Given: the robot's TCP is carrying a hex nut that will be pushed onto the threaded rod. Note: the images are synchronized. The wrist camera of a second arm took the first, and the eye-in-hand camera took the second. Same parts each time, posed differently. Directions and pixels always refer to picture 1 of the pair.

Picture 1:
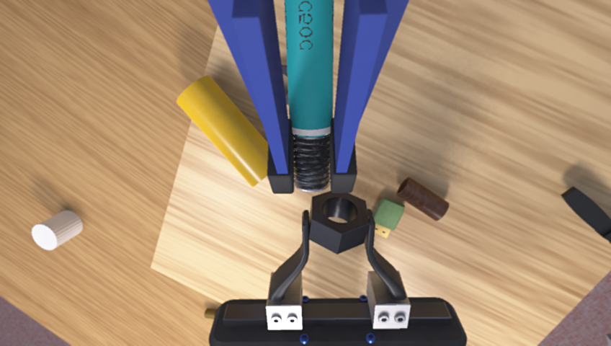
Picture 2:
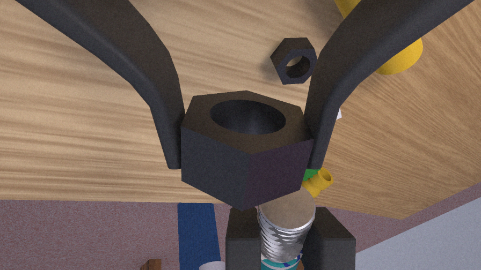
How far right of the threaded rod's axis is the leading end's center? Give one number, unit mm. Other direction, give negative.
12.3
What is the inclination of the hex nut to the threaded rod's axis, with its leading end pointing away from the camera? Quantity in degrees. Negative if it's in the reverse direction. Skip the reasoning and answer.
-15

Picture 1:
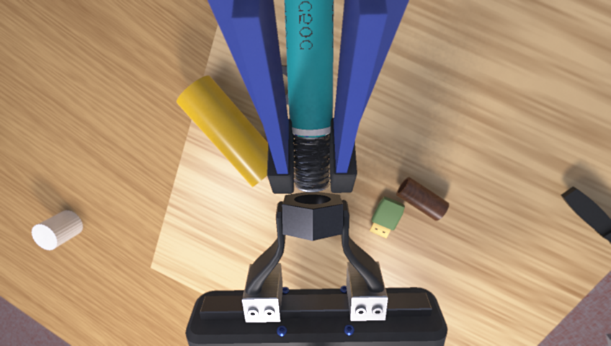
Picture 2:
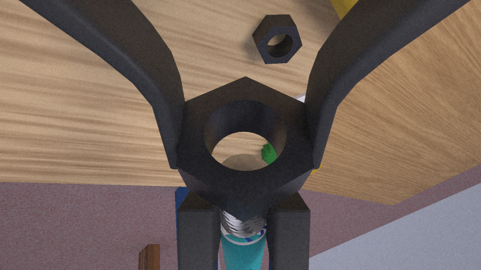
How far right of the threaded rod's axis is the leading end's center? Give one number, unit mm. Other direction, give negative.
0.0
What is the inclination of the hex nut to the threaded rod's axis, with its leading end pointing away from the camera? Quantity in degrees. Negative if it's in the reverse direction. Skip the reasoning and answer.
12

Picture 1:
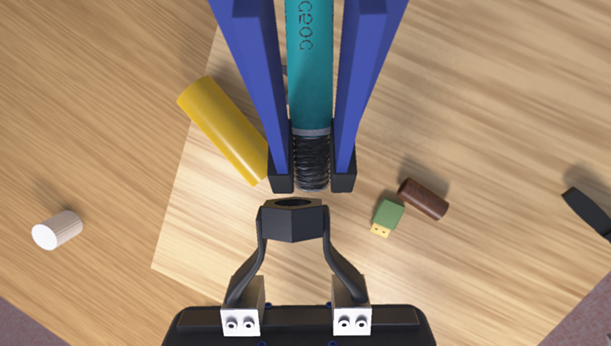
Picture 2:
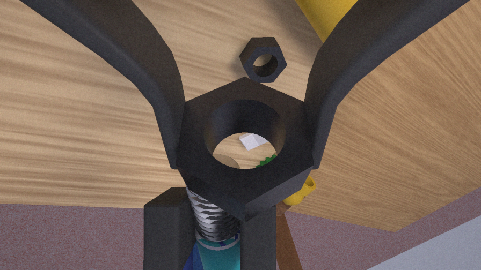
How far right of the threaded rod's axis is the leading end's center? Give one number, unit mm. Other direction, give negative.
-8.6
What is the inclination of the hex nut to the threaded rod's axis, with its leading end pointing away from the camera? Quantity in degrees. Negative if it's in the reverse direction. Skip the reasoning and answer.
17

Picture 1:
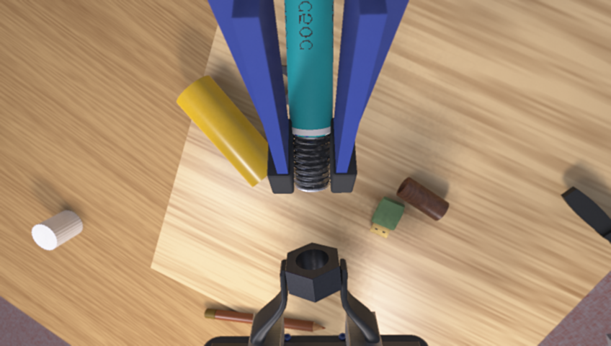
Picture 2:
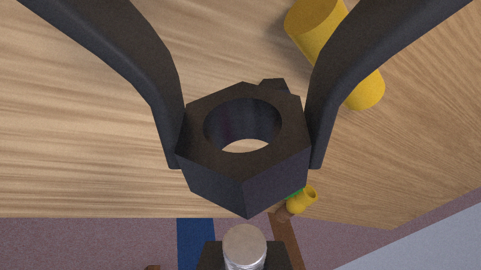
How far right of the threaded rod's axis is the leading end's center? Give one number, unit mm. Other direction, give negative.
-0.7
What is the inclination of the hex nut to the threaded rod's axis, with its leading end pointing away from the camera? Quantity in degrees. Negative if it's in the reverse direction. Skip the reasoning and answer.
1
